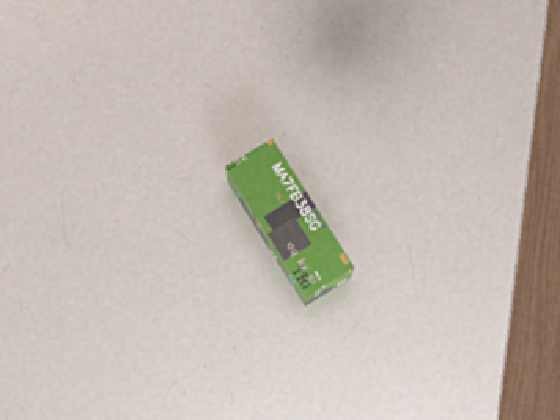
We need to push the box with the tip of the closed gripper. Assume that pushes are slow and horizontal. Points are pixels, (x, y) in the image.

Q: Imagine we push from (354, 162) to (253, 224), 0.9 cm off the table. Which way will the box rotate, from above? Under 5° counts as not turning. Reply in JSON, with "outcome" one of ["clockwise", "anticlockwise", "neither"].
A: {"outcome": "anticlockwise"}
